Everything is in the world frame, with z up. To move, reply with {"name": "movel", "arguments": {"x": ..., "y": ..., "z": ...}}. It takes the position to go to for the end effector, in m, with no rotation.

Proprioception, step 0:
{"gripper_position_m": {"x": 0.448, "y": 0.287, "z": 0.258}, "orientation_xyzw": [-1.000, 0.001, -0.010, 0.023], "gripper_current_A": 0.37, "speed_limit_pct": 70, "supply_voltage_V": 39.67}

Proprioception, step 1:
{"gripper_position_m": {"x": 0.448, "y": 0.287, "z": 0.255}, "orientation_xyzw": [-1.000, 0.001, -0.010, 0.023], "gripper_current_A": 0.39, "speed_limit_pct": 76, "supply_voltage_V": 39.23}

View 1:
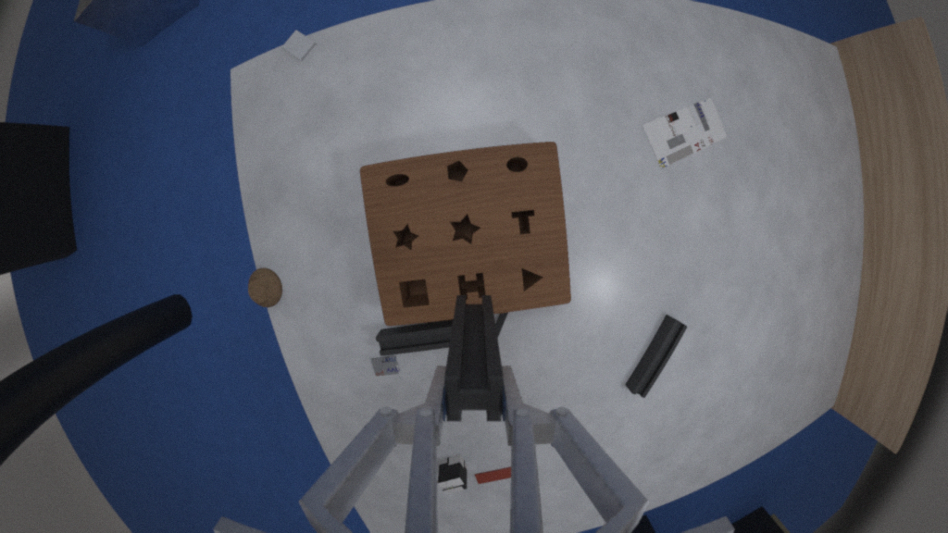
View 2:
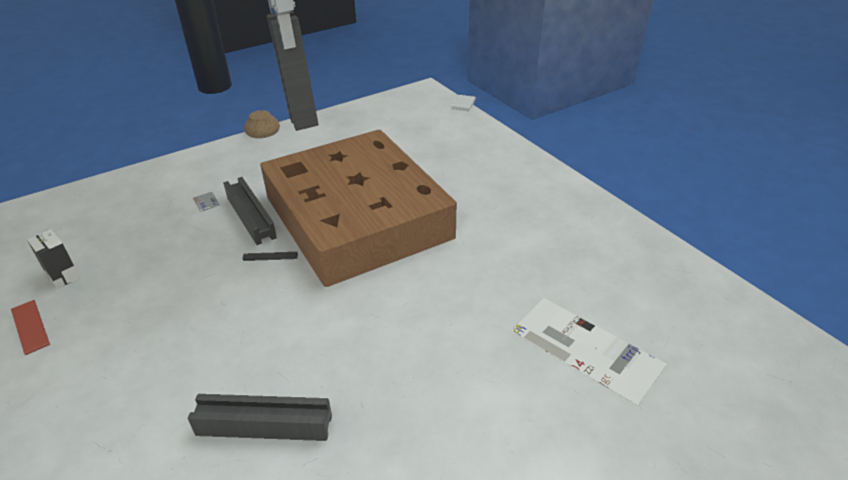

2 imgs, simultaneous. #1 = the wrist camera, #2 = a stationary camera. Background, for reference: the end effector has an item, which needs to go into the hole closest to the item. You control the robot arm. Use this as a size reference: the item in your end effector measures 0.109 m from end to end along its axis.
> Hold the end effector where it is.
{"name": "movel", "arguments": {"x": 0.448, "y": 0.287, "z": 0.255}}

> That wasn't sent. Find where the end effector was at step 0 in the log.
{"x": 0.448, "y": 0.287, "z": 0.258}

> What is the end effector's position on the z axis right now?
0.255
